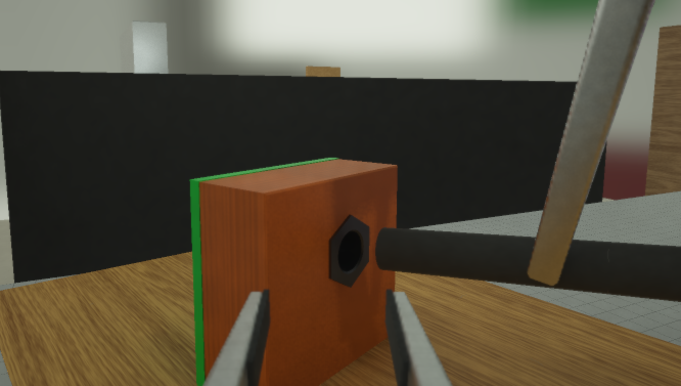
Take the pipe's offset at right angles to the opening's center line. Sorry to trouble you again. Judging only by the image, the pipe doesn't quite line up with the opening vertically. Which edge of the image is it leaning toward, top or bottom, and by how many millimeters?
Top, 4.5 mm
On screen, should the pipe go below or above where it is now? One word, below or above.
below
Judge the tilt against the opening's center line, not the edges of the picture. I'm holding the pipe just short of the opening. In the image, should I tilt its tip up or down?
Up
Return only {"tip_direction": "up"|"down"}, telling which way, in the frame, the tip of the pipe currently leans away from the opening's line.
{"tip_direction": "down"}
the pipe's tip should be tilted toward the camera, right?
no
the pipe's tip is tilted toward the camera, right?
yes
